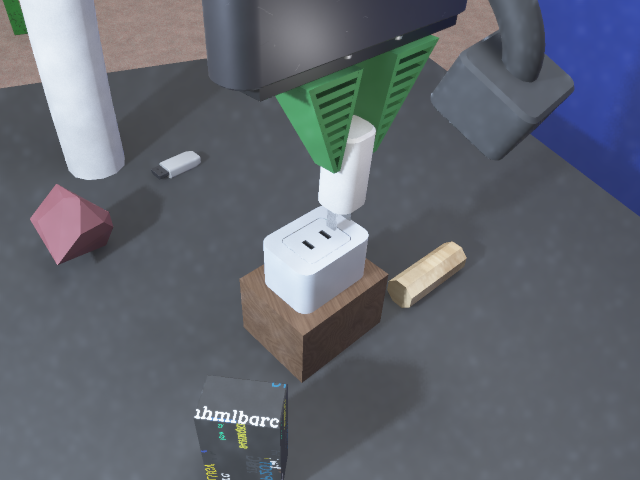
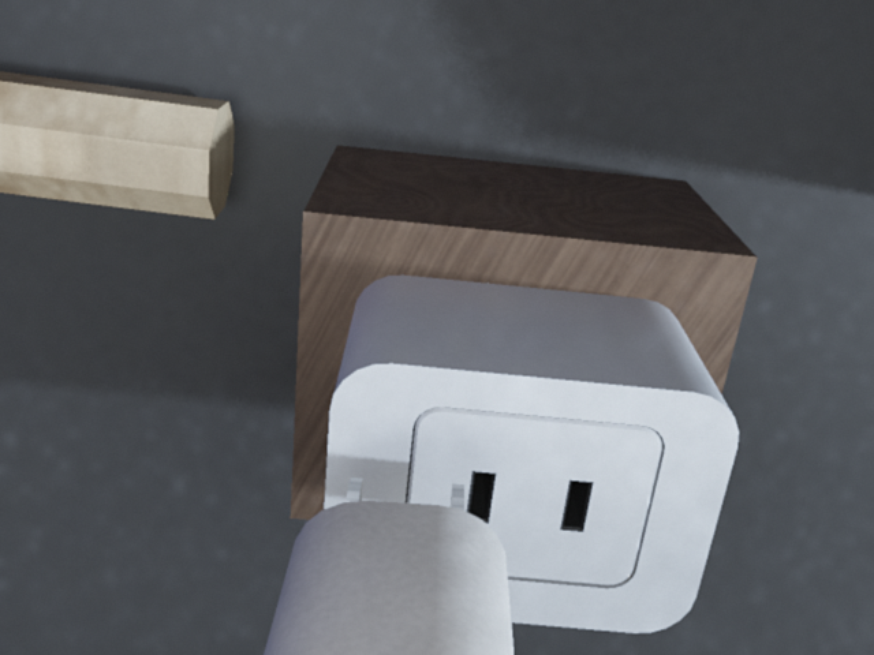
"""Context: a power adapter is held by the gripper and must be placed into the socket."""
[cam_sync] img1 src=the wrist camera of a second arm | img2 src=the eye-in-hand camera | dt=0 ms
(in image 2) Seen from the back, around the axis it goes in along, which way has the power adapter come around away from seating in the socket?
Counterclockwise

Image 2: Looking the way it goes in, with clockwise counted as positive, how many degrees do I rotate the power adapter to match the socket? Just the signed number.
+2

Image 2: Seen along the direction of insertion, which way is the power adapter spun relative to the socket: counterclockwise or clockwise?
It's spun counterclockwise.

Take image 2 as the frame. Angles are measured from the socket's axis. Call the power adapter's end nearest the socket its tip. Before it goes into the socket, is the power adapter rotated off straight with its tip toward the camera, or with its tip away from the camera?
It's rotated with its tip away from the camera.

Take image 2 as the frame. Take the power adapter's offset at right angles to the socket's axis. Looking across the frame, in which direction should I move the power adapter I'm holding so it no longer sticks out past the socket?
To the right.

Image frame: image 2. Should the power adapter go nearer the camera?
No

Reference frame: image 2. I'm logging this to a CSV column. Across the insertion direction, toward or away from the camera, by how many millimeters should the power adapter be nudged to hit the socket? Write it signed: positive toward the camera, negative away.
-3
